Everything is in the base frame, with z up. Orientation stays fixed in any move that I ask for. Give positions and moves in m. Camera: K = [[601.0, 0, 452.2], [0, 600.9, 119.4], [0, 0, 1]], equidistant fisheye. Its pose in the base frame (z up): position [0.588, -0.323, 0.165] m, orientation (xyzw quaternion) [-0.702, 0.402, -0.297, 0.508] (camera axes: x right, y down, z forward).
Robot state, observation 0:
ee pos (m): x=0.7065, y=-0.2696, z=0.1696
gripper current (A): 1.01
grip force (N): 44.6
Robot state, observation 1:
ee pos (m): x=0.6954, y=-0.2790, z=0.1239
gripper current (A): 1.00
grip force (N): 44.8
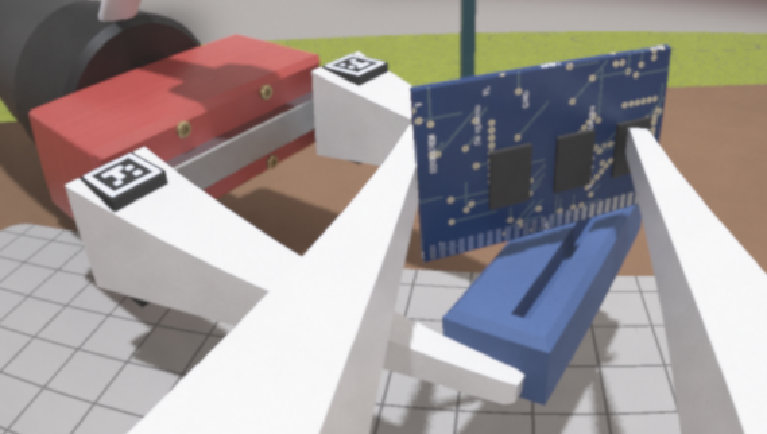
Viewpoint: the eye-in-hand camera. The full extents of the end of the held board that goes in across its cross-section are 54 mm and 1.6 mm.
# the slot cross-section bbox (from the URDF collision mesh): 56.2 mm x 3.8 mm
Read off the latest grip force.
44.8 N
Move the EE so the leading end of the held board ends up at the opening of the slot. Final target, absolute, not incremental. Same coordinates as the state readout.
x=0.6999, y=-0.2842, z=0.1204
